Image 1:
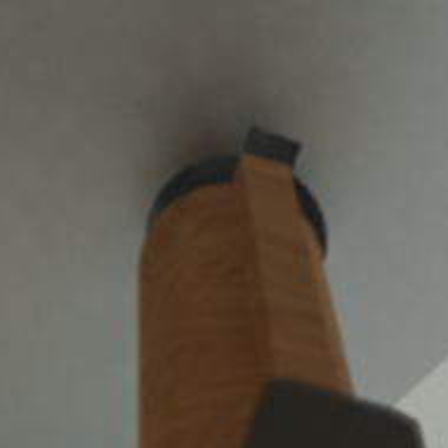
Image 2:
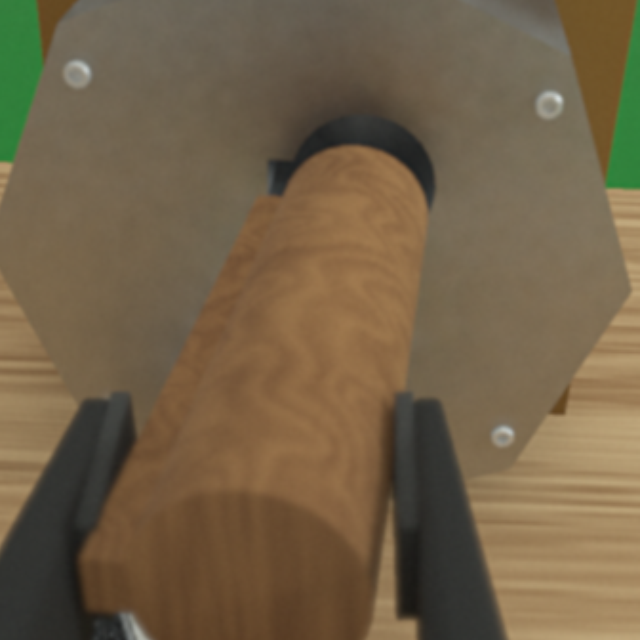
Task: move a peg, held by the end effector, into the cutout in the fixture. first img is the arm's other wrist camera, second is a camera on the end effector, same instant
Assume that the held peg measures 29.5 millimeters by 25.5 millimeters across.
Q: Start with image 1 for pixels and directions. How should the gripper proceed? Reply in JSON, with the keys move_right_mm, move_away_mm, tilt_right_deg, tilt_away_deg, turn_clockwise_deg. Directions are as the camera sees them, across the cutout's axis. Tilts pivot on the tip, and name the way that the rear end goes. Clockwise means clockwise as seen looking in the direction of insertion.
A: {"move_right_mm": 0.6, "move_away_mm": 1.0, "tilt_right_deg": -4, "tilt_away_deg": 2, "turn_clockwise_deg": 3}
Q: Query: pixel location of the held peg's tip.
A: (231, 271)
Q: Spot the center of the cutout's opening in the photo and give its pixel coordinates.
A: (237, 241)
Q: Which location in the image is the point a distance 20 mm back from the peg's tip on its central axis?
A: (239, 337)
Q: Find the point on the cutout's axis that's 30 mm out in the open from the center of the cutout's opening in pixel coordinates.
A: (232, 341)
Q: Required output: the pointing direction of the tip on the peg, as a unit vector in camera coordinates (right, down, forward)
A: [-0.15, -0.57, 0.81]
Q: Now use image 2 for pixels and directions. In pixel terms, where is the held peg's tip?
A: (354, 217)
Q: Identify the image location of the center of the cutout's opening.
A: (362, 185)
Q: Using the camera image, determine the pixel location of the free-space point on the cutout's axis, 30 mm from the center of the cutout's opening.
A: (353, 261)
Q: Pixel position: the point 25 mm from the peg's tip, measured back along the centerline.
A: (337, 277)
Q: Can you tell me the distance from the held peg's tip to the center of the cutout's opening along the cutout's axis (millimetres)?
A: 11.8
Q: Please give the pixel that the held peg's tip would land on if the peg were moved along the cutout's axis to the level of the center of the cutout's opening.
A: (358, 189)
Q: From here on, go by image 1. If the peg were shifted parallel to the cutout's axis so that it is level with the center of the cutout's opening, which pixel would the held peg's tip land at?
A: (233, 234)
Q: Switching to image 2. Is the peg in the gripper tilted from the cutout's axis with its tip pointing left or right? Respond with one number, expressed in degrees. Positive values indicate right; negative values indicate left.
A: 3
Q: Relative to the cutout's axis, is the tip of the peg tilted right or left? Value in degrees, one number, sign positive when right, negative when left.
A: 3
